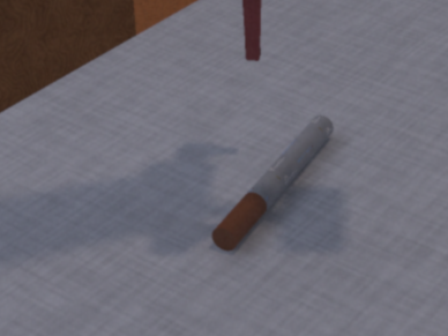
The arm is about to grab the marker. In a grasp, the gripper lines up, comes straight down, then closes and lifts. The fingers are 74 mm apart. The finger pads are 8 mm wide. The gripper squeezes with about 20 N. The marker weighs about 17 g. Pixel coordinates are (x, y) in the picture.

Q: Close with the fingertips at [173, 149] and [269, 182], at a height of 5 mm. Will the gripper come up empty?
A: Yes
